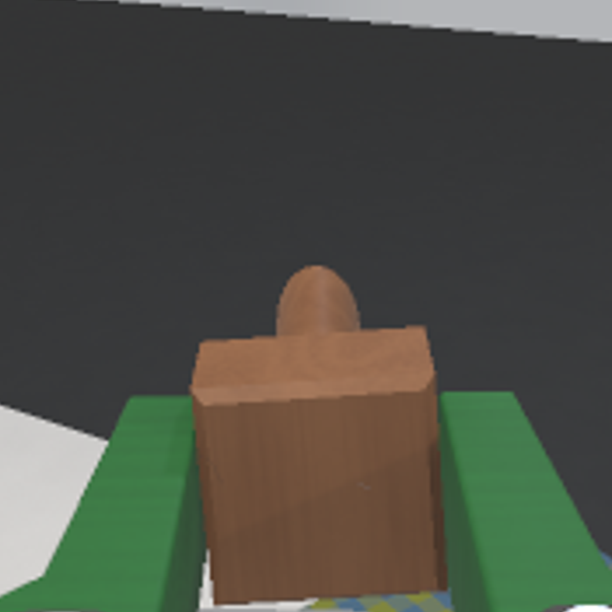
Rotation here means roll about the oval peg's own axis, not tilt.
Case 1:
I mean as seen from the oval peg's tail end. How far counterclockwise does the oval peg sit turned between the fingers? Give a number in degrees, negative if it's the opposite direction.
3
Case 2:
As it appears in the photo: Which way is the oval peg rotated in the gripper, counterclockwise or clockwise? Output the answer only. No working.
counterclockwise
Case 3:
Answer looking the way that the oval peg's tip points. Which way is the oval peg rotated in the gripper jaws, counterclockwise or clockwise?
counterclockwise
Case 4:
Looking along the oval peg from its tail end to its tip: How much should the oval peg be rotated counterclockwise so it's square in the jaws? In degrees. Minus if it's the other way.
-3
